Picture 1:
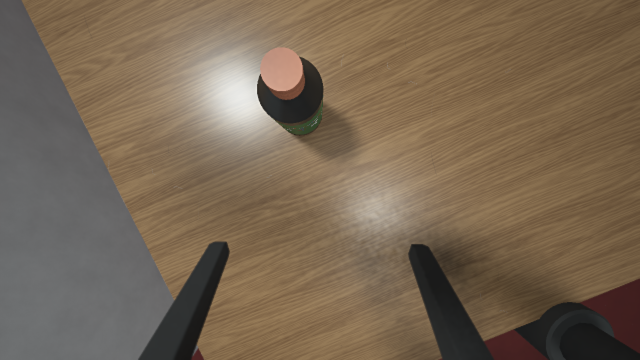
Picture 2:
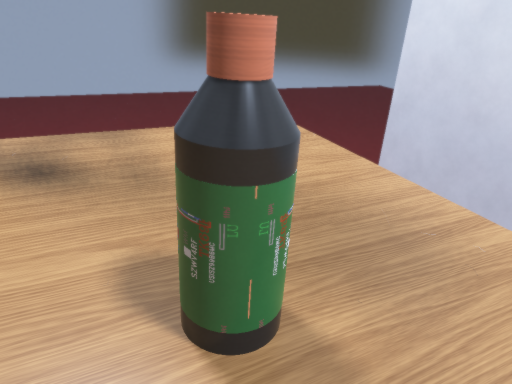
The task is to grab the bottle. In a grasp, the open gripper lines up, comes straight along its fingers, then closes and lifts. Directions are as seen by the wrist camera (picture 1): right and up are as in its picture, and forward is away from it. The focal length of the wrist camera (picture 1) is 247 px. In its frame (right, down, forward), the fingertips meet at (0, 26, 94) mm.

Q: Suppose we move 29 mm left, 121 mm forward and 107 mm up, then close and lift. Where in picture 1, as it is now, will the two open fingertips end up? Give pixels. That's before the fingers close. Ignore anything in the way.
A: (246, 86) and (325, 87)

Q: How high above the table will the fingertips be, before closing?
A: 103 mm

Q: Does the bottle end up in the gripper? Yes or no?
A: Yes

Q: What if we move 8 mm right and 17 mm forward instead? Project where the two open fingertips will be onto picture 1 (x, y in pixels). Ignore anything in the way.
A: (259, 236) and (412, 238)

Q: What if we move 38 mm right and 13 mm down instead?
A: (329, 280) and (510, 282)

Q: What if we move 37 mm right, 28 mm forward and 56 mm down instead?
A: (324, 344) and (464, 346)

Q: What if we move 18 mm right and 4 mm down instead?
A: (275, 257) and (456, 260)

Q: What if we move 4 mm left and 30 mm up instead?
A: (217, 168) and (398, 170)

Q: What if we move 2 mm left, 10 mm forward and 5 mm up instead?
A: (232, 227) and (395, 229)

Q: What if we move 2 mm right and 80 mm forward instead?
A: (272, 216) and (370, 217)
